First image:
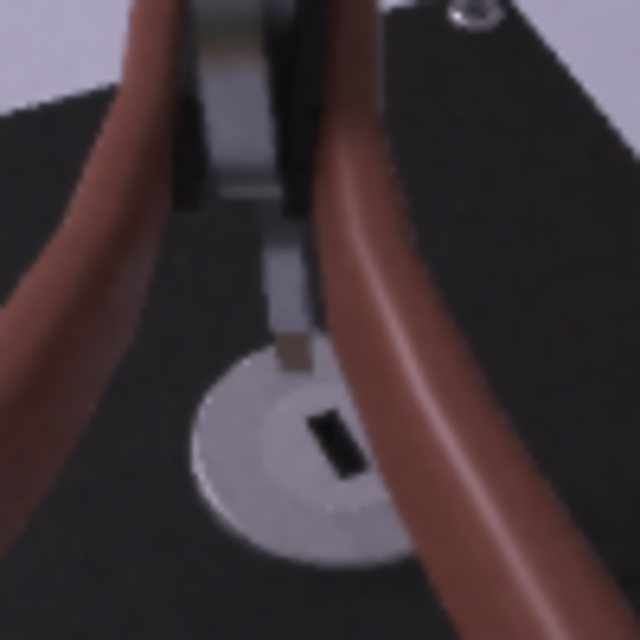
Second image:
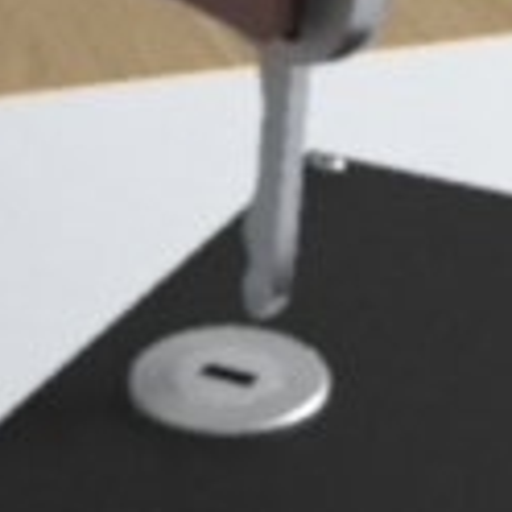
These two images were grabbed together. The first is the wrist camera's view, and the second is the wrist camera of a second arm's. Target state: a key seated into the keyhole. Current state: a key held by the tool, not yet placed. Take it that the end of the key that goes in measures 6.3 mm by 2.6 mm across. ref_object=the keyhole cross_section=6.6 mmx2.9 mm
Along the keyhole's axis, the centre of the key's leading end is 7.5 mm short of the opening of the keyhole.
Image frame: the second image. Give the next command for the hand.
Swing the key's back end 4° left and 7° to the near side, pivoting on its bottom. Roll it 28° counterclockwise, as seen from its back end. Shift the key 3.7 mm left and 0.9 mm to the near side. Then guide it straight in.
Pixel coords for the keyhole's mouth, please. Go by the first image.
(337, 444)
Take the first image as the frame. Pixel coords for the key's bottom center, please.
(299, 368)
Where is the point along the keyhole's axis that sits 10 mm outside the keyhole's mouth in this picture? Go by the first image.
(348, 366)
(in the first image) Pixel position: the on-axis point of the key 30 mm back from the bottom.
(267, 104)
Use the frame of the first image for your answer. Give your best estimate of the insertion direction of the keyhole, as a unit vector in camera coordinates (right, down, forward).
[-0.09, 0.80, 0.59]
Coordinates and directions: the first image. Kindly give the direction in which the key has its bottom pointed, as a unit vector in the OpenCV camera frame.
[0.04, 0.77, 0.64]
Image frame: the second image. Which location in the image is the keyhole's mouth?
(228, 375)
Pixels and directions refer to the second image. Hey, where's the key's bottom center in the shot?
(262, 313)
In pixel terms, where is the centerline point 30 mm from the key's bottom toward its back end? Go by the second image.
(284, 54)
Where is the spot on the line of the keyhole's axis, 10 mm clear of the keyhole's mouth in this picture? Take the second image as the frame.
(228, 297)
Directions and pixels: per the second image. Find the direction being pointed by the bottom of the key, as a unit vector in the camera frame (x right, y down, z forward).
[-0.10, 0.95, 0.28]
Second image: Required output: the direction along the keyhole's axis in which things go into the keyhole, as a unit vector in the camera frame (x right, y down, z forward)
[-0.04, 0.91, 0.41]
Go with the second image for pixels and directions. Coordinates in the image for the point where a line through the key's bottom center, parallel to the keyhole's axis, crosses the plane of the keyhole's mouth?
(261, 370)
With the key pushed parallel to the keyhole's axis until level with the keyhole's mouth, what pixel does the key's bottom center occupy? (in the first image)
(293, 427)
